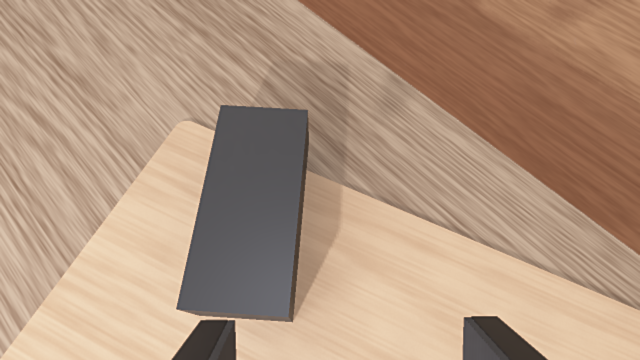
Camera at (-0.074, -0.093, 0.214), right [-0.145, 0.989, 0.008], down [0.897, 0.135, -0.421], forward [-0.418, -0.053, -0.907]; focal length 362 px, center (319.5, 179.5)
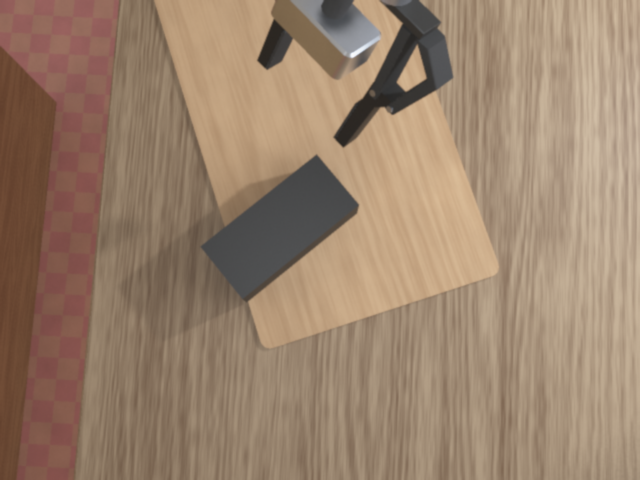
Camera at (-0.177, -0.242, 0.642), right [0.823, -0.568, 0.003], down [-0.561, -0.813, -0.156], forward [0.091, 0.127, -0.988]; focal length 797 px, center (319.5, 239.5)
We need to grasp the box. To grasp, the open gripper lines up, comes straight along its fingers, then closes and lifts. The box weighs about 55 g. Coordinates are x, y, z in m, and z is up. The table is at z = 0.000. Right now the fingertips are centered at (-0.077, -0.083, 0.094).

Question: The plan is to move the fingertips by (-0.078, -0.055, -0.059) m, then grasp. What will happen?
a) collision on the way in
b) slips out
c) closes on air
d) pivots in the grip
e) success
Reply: e

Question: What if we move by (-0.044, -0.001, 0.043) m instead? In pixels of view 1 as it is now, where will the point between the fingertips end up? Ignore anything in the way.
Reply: (381, 146)
